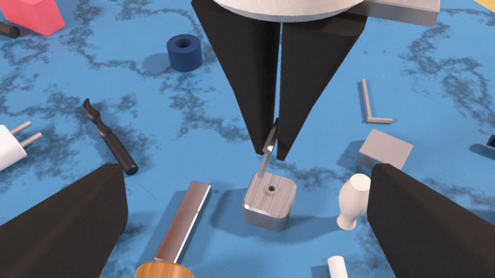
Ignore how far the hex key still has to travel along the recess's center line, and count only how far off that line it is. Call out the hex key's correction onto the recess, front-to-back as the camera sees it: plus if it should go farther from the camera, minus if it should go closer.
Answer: +5.6 mm
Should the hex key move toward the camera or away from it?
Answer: away
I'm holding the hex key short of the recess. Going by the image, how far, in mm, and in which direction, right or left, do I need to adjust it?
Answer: 7.2 mm, right
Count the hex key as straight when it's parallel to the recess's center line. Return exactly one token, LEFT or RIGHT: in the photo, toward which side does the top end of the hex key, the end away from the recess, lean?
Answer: RIGHT
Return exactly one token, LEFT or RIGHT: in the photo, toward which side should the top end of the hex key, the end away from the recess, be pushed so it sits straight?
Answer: LEFT
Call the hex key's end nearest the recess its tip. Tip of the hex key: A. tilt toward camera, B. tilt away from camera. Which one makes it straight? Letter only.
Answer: A
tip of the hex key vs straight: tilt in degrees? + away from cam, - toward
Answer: +6°
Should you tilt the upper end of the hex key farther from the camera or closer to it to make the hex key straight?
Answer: farther
